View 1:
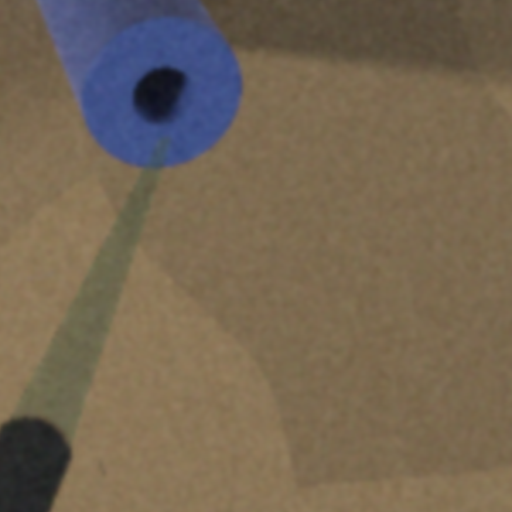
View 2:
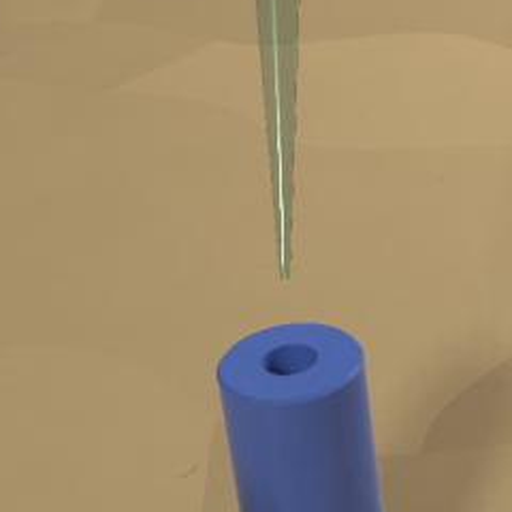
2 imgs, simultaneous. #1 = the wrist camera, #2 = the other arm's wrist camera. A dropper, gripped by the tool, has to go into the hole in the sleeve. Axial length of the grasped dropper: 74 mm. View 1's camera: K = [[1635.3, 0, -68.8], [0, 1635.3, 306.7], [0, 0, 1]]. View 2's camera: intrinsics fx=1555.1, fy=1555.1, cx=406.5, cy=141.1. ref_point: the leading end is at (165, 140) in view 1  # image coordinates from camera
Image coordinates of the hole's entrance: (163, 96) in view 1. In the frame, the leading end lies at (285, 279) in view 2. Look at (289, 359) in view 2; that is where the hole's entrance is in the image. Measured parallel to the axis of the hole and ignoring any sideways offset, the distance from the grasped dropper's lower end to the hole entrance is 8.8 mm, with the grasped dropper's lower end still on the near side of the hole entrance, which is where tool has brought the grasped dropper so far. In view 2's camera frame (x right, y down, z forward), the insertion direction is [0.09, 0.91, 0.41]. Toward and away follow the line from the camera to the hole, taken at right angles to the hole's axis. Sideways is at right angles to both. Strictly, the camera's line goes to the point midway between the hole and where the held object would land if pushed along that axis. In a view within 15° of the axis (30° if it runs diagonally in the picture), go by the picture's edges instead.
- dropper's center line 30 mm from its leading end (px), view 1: (58, 388)
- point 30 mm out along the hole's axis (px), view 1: (235, 235)
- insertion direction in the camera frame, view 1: [-0.07, -0.49, 0.87]
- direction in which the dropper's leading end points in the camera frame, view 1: [0.37, -0.74, 0.56]
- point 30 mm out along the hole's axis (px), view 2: (251, 98)
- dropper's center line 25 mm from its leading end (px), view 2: (278, 46)
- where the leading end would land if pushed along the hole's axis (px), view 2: (295, 351)
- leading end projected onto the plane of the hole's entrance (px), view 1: (147, 103)
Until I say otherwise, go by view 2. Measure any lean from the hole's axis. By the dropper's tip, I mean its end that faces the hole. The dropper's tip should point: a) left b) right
b
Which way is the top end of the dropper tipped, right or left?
It's tipped right.
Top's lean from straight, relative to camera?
34° away from the camera.
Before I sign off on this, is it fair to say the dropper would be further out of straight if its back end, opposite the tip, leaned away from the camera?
Yes
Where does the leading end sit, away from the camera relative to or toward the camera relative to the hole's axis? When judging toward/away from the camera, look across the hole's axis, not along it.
away
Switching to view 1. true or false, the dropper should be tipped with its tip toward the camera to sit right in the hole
false
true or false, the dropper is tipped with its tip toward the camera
true
